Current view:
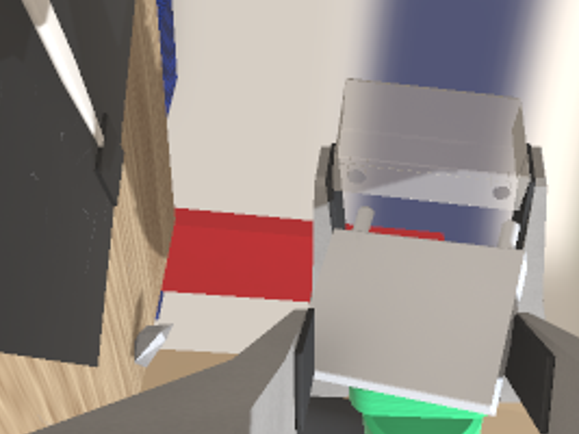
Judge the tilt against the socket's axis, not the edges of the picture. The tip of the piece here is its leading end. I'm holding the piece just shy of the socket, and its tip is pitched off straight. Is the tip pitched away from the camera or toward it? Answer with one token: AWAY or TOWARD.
TOWARD
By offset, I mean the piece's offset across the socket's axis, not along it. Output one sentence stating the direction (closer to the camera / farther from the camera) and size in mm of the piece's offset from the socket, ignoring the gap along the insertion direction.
The piece is 2.4 mm farther from the camera.
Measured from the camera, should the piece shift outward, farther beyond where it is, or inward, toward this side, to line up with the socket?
Inward
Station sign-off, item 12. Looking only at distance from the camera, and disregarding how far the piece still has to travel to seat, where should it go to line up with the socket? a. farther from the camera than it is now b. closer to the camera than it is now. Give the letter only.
b
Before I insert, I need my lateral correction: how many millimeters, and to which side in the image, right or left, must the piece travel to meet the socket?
2.2 mm, left
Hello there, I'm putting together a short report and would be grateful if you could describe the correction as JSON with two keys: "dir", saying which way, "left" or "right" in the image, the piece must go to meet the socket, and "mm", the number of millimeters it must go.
{"dir": "left", "mm": 2.2}
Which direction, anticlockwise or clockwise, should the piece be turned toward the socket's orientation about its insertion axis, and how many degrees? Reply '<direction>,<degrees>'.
clockwise,18
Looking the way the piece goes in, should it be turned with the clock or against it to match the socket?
With it
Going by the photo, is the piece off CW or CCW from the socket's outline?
It's off 18° CCW.
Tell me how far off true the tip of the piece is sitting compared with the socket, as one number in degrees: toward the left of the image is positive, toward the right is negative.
-13°
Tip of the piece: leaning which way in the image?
Right
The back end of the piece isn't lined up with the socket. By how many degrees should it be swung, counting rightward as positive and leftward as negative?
+13°
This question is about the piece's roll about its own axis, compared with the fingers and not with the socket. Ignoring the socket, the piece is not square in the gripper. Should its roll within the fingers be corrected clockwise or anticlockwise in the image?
Clockwise
